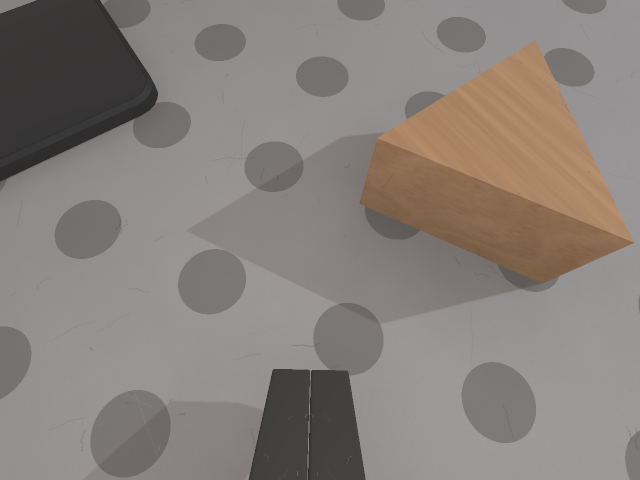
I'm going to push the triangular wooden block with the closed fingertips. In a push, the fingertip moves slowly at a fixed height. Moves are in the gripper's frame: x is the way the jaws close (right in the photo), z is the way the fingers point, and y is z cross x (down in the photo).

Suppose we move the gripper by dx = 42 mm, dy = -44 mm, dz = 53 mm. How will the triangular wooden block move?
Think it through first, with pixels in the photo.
The push goes from [310, 388] to [449, 155].
In the photo, it goes mostly up.
The center of mass is at [482, 170]. Projected to the push's height, it's at [476, 177].
The push's line passes left of the center of mass.
Pushing up, left of the center of mass, turns it clockwise.
Answer: It slides, and turns clockwise by about 30° (seen from above).
